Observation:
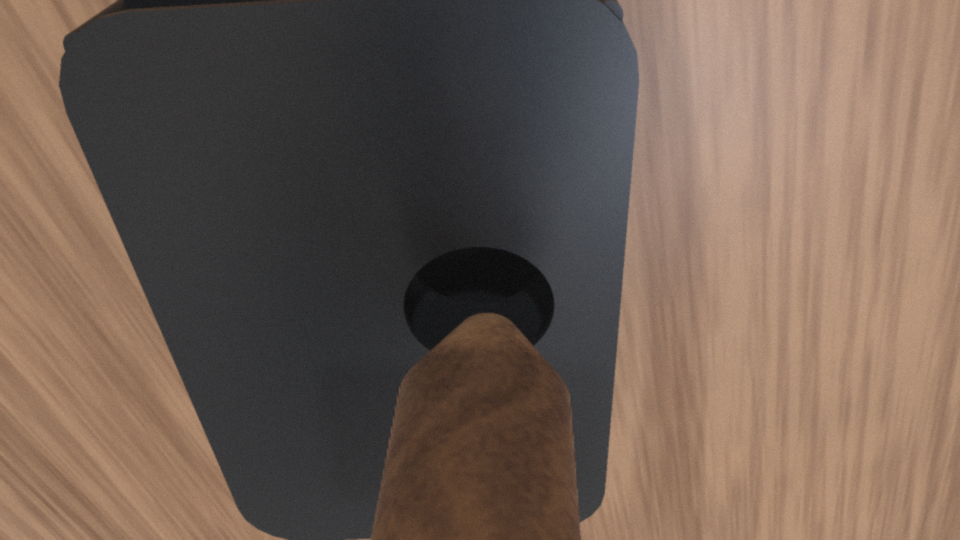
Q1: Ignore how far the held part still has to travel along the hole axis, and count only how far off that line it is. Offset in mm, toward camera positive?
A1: 0.8 mm
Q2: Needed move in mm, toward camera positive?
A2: -0.8 mm
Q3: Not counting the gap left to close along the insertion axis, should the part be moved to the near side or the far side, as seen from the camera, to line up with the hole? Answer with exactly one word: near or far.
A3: far
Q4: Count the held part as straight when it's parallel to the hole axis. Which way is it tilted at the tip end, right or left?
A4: right
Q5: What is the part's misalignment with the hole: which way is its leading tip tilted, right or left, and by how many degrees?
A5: Right, 3 degrees
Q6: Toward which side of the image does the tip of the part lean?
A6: Right
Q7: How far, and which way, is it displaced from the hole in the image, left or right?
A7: 1.7 mm right
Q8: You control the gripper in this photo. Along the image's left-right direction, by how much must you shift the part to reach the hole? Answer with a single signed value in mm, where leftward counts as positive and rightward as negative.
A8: +1.7 mm
